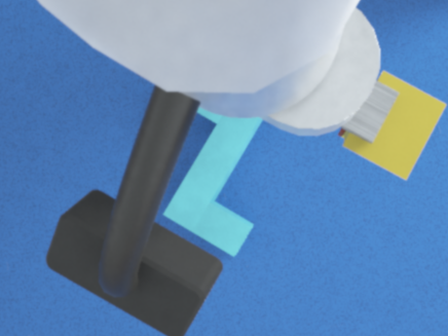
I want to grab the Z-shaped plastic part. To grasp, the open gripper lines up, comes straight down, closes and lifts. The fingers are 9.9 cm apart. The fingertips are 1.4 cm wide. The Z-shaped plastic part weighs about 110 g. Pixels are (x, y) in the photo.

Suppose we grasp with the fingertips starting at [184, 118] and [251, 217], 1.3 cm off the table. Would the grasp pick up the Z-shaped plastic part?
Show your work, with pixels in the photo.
Way in: a finger hits the Z-shaped plastic part at [244, 223].
Answer: No.
